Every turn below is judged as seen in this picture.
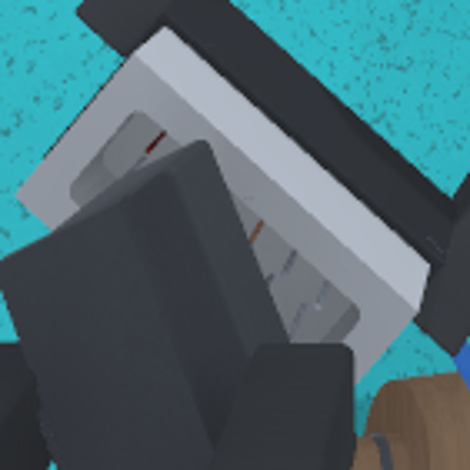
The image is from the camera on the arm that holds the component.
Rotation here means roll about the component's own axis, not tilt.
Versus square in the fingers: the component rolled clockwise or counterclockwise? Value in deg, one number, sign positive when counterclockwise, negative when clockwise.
26
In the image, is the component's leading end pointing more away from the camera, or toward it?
away
